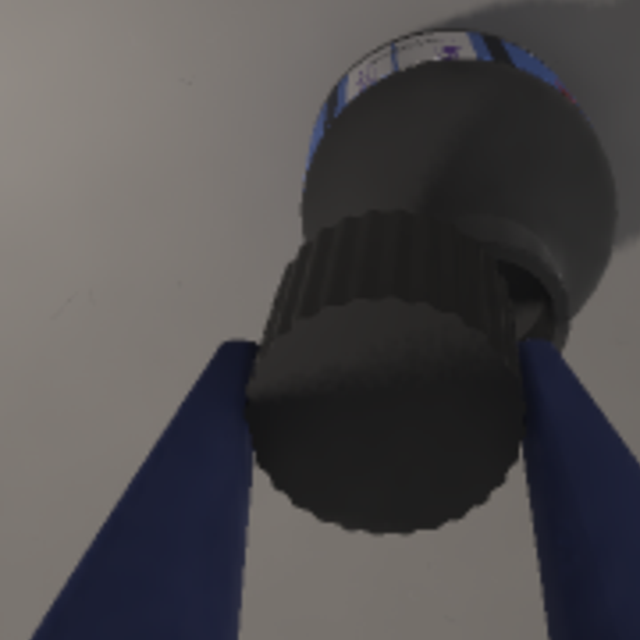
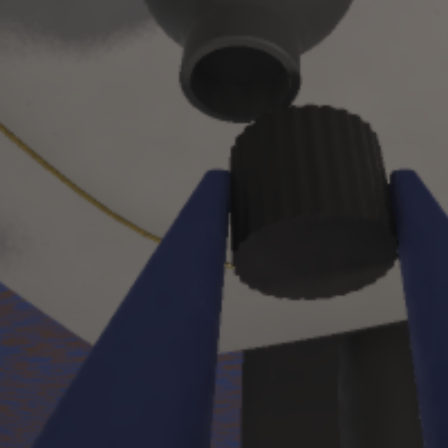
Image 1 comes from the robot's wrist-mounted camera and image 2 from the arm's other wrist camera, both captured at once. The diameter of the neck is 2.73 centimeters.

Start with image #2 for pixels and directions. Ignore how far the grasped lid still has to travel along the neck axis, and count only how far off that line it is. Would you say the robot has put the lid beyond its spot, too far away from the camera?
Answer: Yes

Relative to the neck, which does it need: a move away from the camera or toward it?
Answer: toward

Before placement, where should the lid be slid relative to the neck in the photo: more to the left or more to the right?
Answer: It should be slid more to the left.

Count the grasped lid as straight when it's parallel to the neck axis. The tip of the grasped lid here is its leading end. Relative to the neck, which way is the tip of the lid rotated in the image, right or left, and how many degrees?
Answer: Left, 3.4 degrees
